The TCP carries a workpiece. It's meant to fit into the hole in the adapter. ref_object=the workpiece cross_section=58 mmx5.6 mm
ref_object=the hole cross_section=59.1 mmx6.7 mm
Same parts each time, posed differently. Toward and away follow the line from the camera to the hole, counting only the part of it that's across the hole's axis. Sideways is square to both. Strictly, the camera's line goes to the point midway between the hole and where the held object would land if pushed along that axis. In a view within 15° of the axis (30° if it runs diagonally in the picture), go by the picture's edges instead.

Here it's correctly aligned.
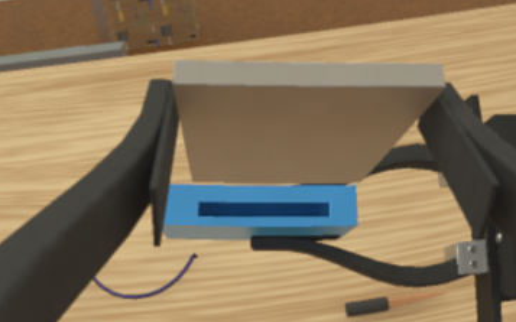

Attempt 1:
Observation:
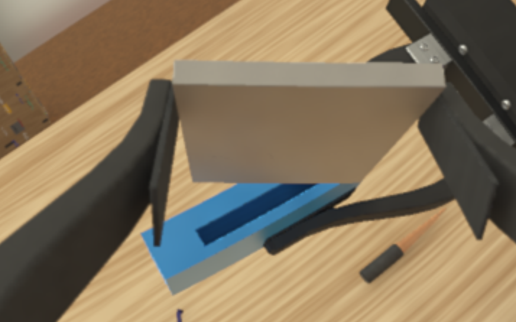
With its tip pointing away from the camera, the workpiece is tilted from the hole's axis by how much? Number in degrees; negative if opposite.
+5
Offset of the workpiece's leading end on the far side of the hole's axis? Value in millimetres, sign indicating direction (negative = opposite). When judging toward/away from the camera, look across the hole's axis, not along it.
+4.7
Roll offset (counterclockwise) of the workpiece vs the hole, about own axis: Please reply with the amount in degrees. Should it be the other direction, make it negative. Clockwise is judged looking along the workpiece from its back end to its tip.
-30
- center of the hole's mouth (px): (272, 199)

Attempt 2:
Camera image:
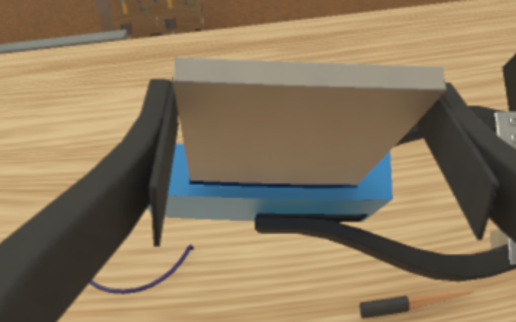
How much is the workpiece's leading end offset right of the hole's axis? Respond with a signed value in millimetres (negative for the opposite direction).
0.0
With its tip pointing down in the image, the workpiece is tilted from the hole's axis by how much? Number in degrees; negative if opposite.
0
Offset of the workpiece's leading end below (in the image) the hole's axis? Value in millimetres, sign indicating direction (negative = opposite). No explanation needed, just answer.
0.0
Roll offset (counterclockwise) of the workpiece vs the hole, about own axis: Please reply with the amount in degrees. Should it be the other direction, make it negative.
0
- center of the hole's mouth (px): (274, 178)

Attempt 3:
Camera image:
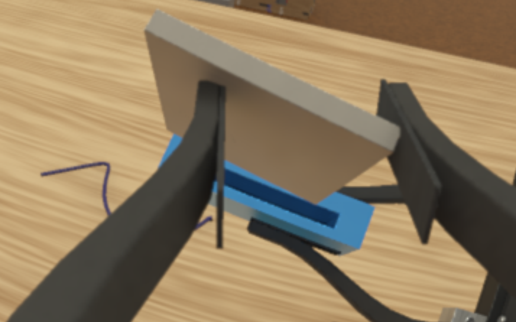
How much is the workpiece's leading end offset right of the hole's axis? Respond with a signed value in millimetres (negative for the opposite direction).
-11.3
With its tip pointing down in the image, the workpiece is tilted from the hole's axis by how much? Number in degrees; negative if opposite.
-1
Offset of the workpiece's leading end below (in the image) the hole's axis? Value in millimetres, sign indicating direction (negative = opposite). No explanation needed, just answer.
-5.8
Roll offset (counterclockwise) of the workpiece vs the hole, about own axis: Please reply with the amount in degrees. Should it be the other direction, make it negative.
-4
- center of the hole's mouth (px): (270, 195)

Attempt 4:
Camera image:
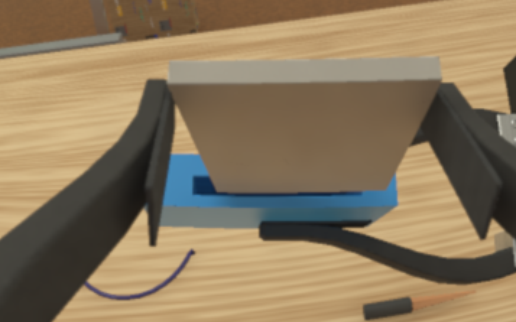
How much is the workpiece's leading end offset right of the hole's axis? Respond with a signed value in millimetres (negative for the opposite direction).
+7.7
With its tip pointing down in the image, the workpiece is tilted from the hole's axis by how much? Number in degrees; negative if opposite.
+3
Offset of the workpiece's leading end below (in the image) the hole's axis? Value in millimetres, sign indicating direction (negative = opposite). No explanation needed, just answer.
+0.1
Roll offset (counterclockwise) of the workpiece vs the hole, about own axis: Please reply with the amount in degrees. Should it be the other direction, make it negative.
-1
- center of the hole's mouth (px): (278, 186)
